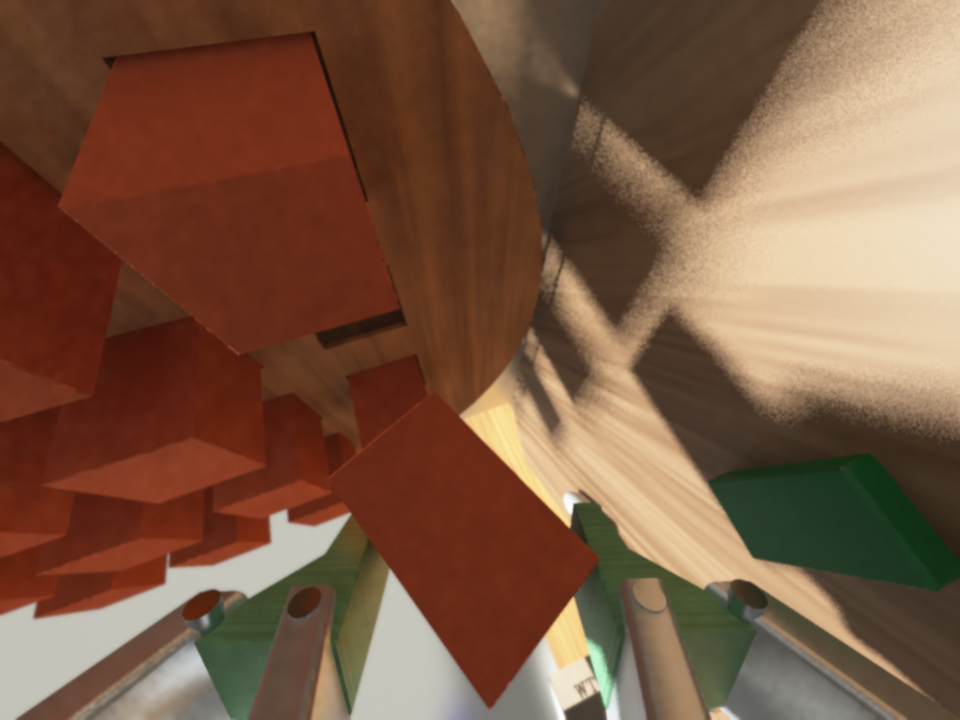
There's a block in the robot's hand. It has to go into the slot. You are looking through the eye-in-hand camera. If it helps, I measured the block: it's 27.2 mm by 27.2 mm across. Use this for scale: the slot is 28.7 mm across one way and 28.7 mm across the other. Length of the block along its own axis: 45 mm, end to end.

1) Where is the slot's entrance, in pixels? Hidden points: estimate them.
(353, 311)
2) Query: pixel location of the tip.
(397, 449)
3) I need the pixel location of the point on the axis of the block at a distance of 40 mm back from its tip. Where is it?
(519, 593)
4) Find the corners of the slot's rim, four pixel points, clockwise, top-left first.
(280, 292), (388, 264), (407, 325), (324, 349)
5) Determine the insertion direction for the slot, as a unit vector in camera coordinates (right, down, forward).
[-0.35, -0.81, 0.46]
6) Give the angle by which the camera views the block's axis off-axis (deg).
69°
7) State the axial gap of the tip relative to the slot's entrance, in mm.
46.4 mm
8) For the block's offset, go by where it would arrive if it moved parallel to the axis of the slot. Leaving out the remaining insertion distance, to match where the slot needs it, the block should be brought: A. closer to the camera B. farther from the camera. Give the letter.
B
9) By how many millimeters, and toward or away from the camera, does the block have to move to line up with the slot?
0.7 mm away from the camera.
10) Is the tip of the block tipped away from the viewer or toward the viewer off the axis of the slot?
away
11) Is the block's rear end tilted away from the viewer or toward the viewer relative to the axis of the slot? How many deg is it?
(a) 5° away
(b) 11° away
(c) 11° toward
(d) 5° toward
d
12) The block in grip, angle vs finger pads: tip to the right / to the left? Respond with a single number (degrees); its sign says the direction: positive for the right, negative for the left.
-43
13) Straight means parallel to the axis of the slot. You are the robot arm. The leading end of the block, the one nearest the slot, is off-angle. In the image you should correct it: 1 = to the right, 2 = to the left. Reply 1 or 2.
1
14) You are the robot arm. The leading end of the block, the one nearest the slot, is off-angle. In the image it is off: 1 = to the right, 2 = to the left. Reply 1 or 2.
2
